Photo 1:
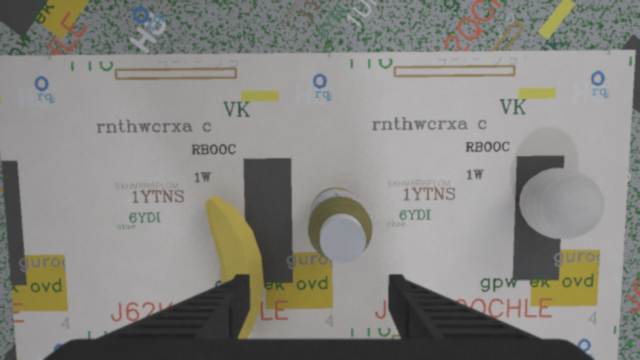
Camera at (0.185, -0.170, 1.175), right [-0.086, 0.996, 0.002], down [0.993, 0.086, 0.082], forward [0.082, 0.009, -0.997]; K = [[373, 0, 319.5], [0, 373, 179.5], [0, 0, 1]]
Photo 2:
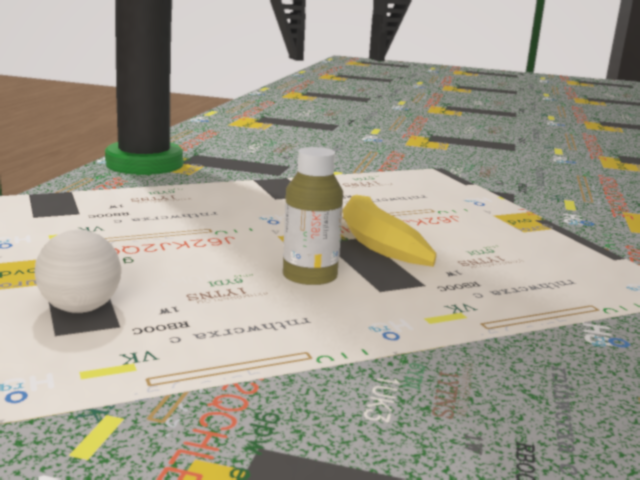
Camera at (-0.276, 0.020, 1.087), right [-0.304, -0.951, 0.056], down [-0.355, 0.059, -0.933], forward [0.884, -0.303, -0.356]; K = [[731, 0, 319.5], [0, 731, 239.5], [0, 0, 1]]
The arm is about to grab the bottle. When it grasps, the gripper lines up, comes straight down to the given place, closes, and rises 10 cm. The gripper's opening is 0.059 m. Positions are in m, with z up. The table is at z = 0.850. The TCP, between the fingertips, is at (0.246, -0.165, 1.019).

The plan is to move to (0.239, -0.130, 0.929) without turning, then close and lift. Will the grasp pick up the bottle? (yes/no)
no

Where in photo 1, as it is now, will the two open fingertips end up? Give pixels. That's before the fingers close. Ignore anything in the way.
(327, 234) and (415, 234)

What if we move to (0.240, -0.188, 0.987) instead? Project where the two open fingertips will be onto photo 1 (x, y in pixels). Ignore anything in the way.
(216, 252) and (331, 252)

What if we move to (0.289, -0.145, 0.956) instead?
(297, 322) and (394, 322)
